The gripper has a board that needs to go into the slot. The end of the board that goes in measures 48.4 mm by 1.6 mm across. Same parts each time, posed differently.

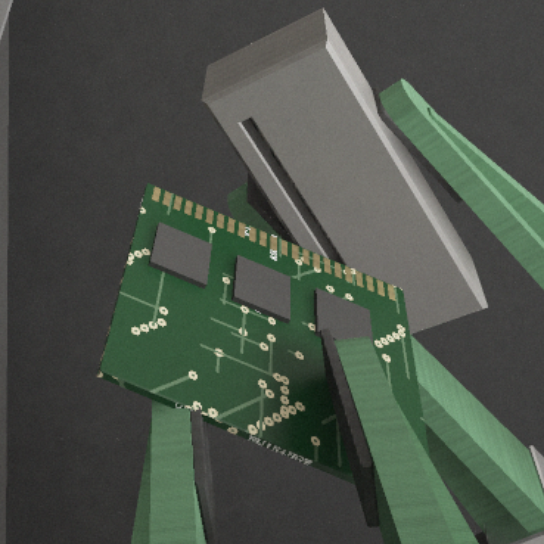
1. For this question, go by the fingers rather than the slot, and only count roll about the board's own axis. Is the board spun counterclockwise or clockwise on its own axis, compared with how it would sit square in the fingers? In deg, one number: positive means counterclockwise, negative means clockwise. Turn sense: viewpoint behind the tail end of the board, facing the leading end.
-30
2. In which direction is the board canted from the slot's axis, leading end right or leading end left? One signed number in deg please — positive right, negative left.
1
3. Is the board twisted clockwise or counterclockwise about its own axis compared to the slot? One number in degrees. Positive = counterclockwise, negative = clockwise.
36
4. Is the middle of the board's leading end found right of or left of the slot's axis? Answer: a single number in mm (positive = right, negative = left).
-6.8
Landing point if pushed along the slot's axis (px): [273, 201]

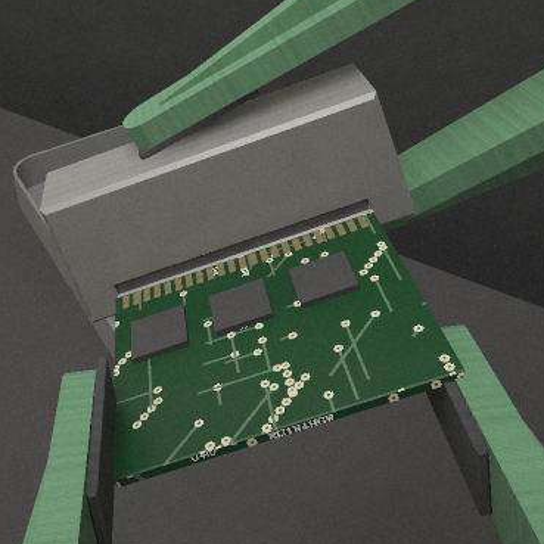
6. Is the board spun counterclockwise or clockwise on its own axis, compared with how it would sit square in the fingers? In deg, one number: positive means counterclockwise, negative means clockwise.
12
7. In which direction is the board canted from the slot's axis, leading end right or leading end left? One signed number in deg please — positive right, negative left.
0
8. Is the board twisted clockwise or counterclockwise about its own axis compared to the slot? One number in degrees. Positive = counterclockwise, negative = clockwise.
0
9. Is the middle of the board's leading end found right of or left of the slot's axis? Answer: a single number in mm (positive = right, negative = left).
0.0
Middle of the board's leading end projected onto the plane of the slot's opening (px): [240, 248]

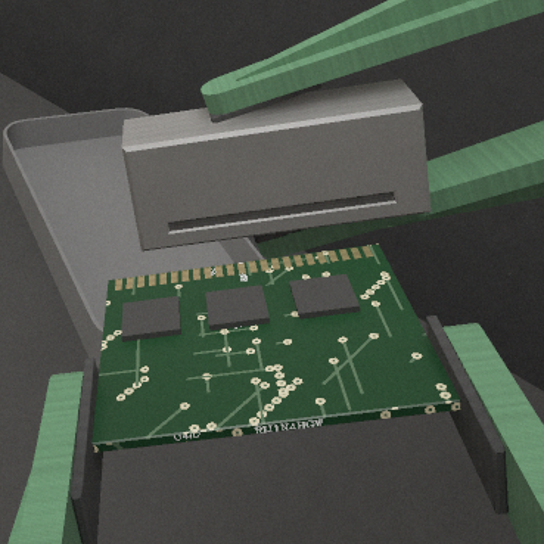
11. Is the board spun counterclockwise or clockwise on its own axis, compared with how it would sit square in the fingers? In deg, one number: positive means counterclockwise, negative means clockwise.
0
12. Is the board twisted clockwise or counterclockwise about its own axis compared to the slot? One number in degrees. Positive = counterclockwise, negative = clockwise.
0
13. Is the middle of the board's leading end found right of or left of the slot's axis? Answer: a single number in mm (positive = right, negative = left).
-9.8
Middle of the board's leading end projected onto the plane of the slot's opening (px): [226, 184]

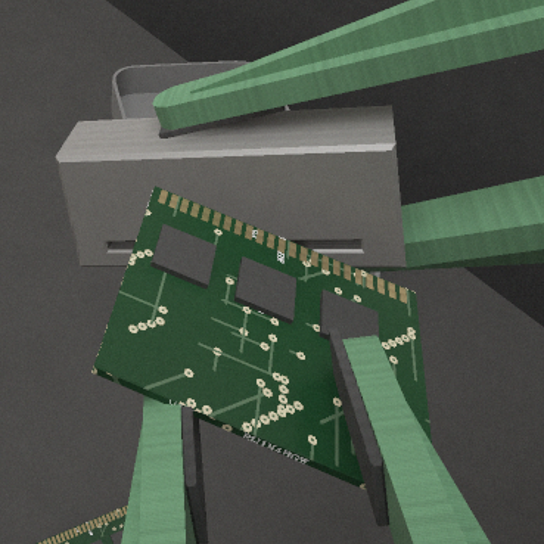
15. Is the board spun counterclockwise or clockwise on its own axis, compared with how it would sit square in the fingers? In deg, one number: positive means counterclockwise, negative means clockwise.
-28
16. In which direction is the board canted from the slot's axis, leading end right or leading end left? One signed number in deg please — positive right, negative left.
-1
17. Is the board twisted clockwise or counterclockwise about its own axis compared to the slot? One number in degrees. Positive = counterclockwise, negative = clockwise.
-29
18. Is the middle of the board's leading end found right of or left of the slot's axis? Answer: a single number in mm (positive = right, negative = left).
9.3
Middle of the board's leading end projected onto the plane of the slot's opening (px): [285, 215]

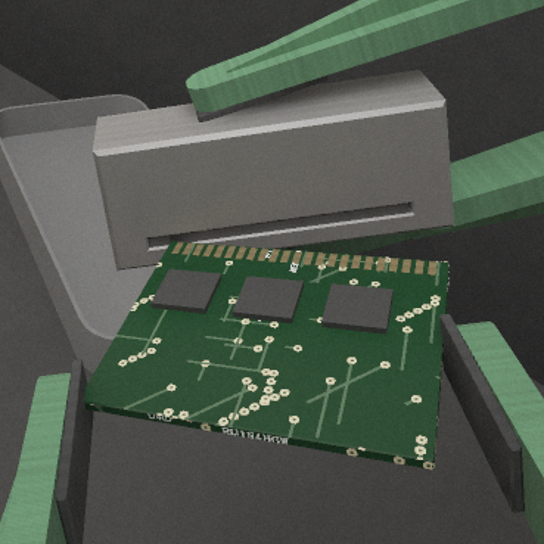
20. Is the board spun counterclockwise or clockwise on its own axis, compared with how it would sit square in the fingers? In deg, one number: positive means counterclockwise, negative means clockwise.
0
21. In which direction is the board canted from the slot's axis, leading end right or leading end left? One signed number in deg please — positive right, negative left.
21
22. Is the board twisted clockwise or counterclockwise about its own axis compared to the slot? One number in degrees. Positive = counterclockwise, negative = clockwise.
0
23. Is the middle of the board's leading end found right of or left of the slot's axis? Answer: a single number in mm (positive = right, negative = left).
2.5
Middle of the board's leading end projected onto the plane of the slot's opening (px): [293, 227]

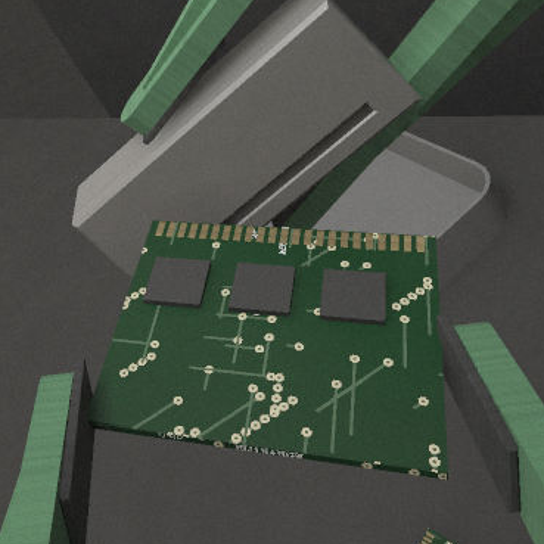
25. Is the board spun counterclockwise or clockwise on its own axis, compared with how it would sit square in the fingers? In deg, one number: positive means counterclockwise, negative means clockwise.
0
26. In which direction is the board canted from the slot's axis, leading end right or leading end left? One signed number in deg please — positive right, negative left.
17
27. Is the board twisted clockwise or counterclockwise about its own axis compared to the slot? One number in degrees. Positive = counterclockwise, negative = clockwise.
-36
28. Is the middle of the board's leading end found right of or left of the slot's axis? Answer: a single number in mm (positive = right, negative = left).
1.5
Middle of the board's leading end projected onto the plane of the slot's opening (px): [278, 201]

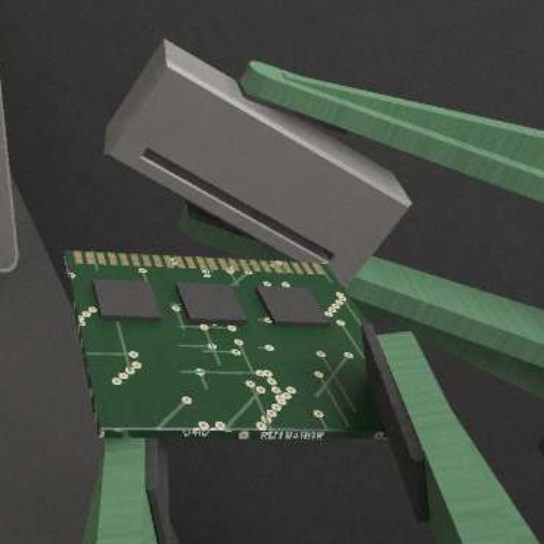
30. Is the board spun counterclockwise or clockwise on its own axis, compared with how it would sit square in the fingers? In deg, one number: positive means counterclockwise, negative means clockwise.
-19
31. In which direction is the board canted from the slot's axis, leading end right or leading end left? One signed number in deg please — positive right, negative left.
-10
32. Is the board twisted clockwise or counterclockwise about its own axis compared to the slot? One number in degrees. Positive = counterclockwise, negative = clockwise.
22
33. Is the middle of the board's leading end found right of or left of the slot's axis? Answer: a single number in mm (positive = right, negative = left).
-9.8
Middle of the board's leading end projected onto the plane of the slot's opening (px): [187, 175]

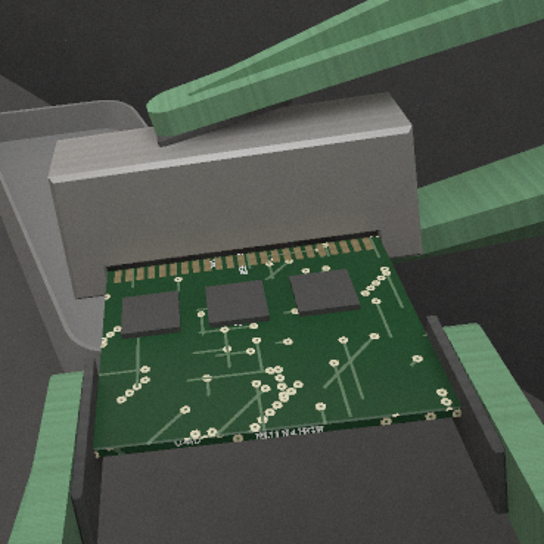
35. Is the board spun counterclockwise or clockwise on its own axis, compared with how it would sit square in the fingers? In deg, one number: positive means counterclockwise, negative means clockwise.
0
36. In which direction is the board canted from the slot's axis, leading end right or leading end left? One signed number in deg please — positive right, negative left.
0
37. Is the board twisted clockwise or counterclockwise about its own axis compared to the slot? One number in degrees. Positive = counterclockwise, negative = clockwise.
0
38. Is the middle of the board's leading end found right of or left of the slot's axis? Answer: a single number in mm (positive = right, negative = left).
0.0
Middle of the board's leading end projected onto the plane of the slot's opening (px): [241, 255]
